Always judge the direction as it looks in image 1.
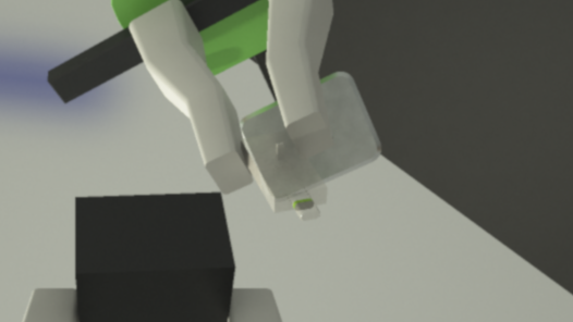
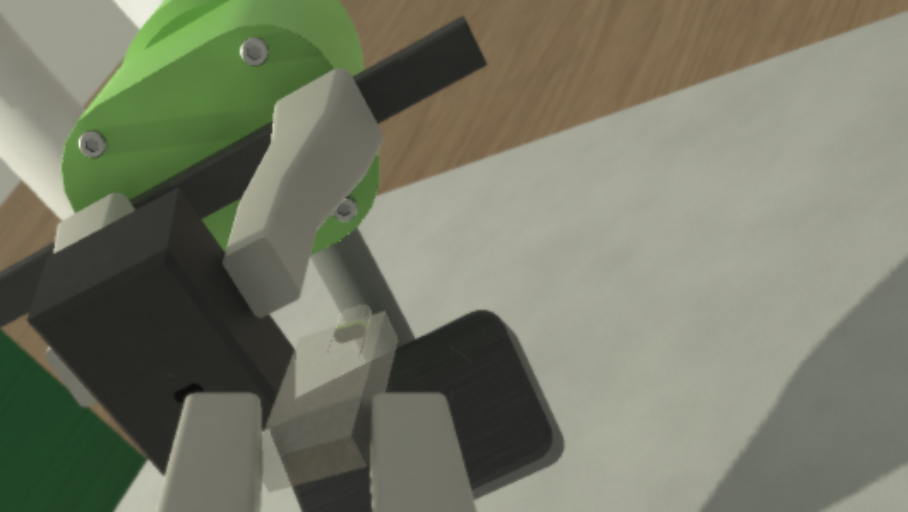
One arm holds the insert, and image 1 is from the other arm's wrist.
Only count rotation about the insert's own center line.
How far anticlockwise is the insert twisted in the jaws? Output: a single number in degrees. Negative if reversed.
-25
